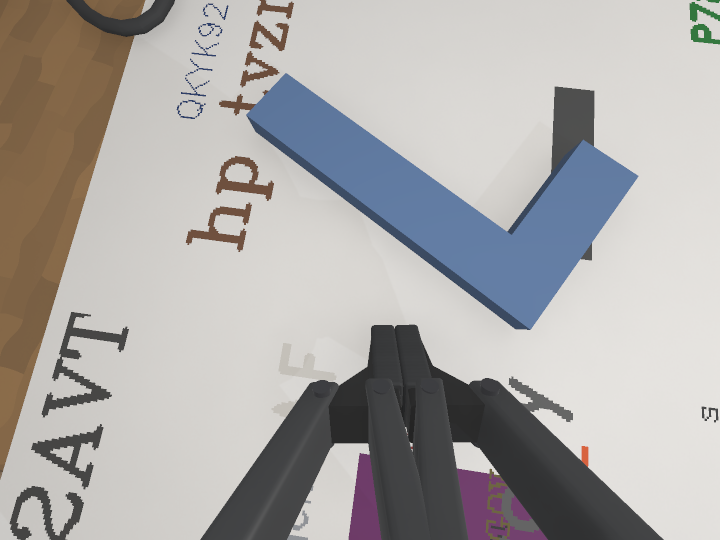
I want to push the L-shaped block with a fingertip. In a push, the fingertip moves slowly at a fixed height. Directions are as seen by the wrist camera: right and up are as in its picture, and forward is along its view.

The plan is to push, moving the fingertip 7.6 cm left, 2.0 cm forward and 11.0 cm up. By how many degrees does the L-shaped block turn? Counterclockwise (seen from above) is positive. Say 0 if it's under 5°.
0
